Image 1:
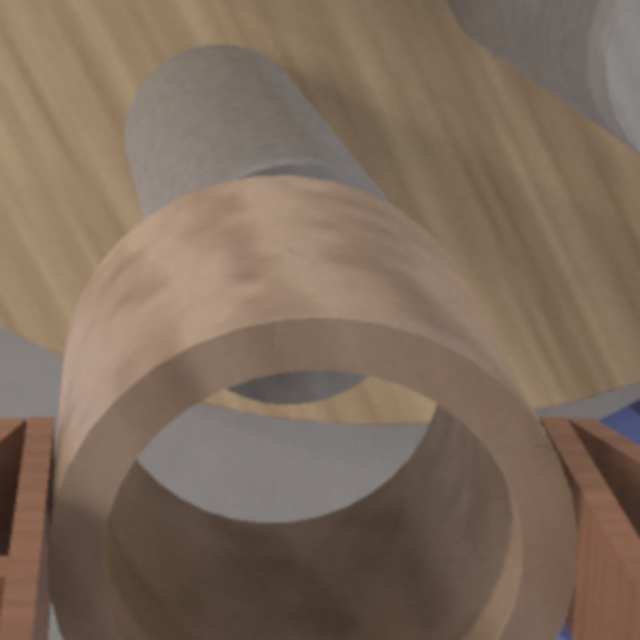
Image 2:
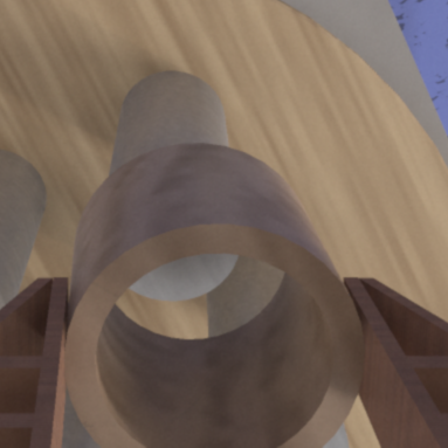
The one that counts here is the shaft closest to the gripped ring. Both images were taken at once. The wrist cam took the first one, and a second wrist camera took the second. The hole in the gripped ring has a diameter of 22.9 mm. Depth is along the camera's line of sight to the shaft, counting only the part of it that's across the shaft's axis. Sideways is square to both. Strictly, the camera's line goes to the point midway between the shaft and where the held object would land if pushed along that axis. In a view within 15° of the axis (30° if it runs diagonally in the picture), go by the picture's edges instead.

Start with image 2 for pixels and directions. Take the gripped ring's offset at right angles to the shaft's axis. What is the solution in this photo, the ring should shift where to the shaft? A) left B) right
A

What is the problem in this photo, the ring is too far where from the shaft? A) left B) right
B

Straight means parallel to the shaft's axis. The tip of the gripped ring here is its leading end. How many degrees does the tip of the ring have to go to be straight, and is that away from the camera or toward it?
3.3°, toward the camera

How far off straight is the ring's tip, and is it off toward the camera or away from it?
3.3°, away from the camera

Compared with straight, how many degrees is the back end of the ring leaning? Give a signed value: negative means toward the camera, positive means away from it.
-3.3°

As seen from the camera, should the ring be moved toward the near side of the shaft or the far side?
far

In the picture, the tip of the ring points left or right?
left

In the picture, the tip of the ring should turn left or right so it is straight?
right
